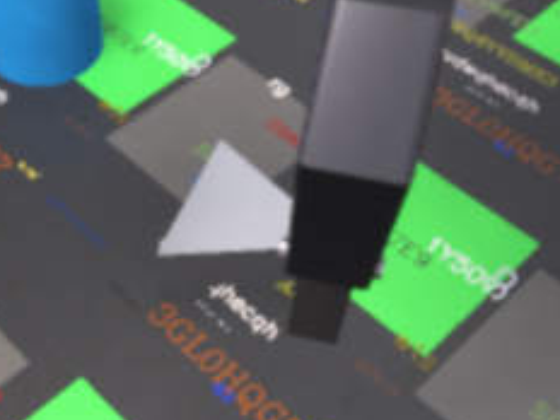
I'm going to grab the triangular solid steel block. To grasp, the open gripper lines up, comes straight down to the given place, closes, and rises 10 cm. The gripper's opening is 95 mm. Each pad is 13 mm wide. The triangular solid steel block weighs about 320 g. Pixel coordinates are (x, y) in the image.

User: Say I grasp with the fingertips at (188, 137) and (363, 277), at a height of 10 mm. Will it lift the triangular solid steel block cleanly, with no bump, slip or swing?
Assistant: Yes
